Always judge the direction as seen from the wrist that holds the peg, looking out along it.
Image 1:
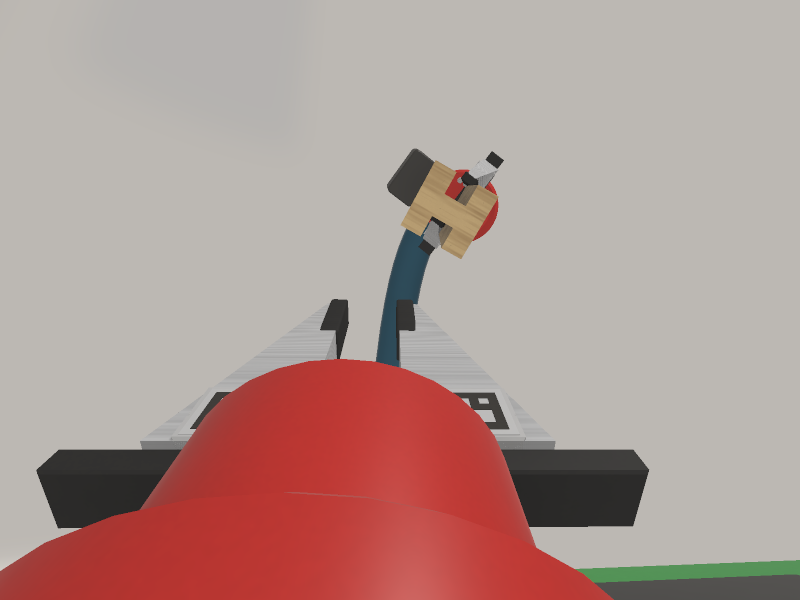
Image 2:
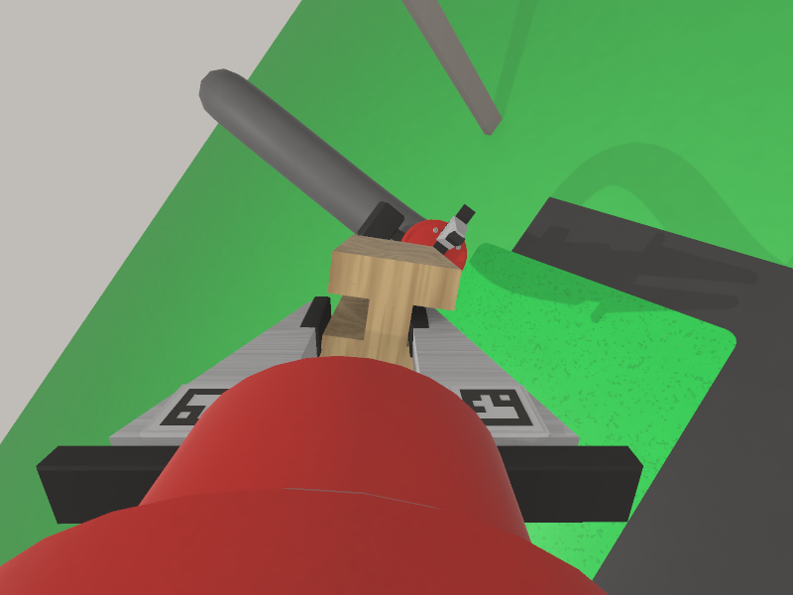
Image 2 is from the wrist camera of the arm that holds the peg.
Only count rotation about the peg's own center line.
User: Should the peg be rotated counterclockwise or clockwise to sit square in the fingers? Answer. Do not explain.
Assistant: counterclockwise
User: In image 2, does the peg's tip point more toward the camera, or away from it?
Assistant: away
